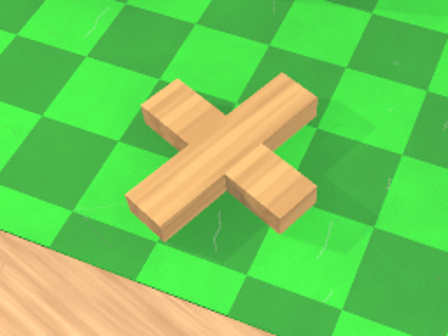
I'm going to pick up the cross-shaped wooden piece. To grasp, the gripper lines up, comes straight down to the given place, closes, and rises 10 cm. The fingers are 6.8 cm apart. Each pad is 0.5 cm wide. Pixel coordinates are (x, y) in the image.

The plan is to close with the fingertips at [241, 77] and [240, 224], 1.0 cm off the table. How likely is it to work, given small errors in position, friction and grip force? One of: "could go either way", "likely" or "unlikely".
could go either way
